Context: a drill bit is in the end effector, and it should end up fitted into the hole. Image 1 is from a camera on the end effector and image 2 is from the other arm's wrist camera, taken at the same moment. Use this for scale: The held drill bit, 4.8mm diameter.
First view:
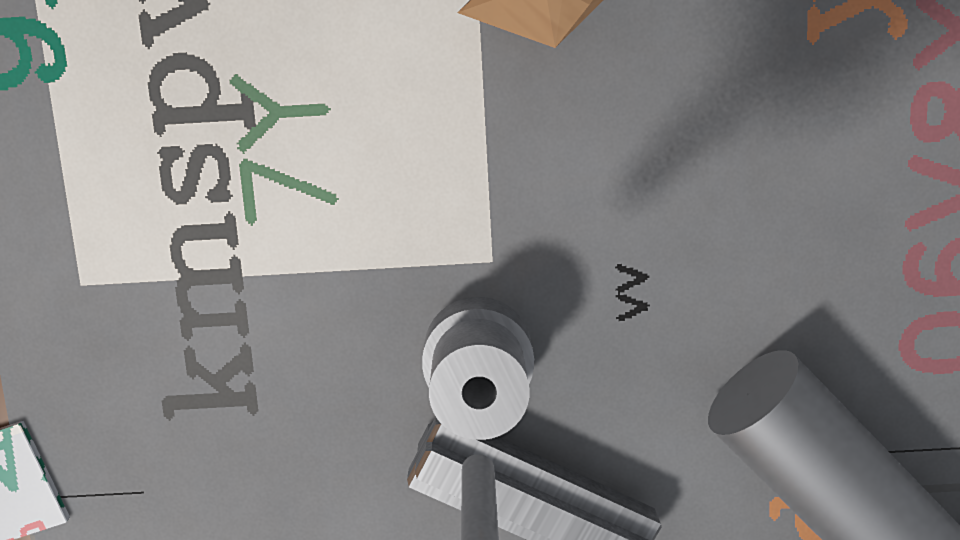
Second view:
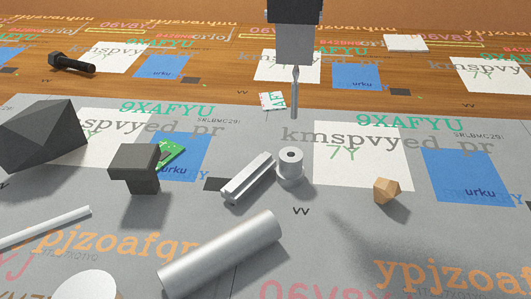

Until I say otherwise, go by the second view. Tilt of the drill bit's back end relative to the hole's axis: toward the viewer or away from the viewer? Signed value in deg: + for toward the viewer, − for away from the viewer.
0
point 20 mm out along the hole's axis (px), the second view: (291, 133)
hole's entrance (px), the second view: (290, 154)
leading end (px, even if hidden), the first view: (478, 467)
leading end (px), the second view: (293, 118)
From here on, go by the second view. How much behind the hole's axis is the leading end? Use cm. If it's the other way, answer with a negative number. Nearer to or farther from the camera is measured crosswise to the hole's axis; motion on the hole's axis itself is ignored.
0.0
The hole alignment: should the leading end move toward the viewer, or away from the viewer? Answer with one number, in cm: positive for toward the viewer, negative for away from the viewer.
0.0
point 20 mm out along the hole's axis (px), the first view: (480, 437)
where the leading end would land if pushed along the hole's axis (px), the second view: (292, 153)
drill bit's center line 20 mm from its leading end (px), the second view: (294, 93)
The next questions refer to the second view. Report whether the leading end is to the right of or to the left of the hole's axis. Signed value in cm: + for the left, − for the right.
-0.1
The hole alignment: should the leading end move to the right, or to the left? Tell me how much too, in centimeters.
0.1 cm left
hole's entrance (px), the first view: (479, 393)
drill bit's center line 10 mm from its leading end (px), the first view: (478, 499)
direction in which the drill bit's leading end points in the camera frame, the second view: [0.02, 0.76, 0.66]
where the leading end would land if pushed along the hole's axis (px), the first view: (476, 388)
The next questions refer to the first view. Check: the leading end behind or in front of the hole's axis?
in front
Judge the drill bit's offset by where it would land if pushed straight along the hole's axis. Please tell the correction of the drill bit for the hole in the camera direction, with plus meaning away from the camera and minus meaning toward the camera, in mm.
+1 mm
